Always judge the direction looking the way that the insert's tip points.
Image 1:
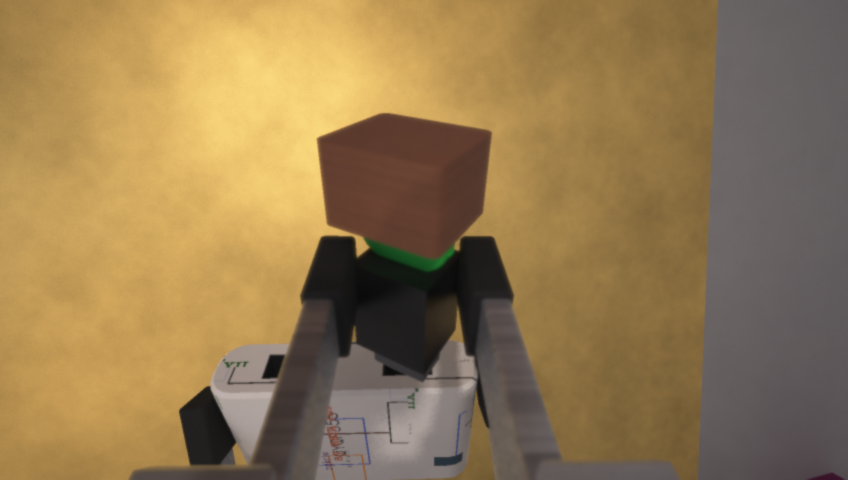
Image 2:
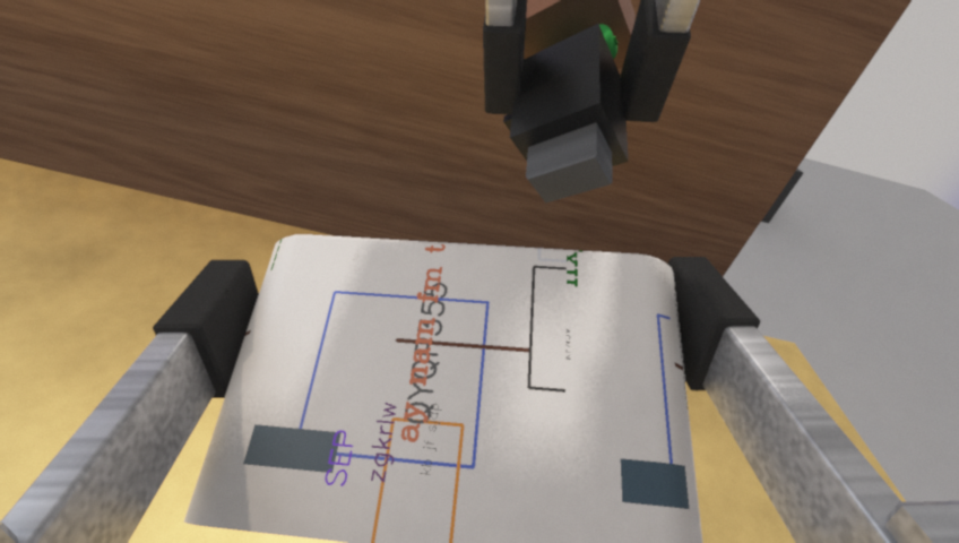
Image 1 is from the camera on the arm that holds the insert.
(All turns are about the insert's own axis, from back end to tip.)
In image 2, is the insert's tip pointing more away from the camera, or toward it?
Toward
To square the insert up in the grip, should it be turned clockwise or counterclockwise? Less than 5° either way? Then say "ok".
Counterclockwise
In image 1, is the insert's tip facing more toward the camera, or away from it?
Away
